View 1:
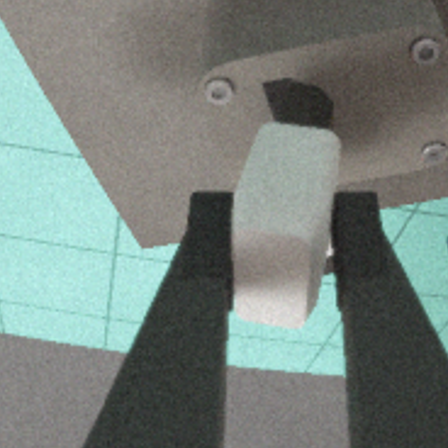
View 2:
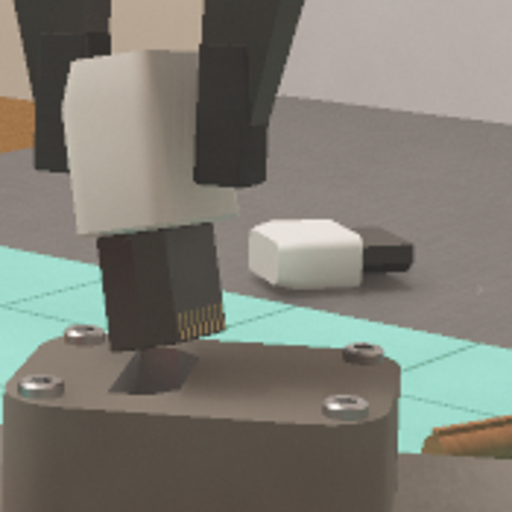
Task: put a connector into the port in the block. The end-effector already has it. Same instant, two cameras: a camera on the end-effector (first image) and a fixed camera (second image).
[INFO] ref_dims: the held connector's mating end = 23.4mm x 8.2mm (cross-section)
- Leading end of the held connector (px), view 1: [310, 135]
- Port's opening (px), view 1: [298, 124]
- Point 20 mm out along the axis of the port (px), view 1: [303, 199]
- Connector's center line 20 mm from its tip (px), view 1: [292, 202]
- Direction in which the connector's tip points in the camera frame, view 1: [0.20, -0.63, 0.75]
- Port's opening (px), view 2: [157, 370]
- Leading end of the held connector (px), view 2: [175, 340]
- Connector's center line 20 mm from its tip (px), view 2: [156, 192]
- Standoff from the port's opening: 4.2 mm
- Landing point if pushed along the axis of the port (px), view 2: [174, 371]
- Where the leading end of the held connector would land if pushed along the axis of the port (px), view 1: [309, 120]
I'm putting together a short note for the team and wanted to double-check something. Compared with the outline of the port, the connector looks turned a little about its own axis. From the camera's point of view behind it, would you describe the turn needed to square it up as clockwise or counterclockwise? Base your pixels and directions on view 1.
Counterclockwise
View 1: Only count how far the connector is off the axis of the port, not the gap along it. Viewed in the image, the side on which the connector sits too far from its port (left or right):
Right
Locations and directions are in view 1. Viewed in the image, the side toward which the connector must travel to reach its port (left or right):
Left
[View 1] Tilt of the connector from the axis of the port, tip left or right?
Right
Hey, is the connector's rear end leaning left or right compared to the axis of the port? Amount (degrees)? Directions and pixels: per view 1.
12° left
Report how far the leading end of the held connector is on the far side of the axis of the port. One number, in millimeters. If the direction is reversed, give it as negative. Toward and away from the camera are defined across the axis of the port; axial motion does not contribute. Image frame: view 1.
-0.7
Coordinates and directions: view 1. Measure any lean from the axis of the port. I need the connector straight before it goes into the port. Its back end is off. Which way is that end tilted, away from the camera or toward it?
Toward the camera.
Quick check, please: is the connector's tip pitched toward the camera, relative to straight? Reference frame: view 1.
No
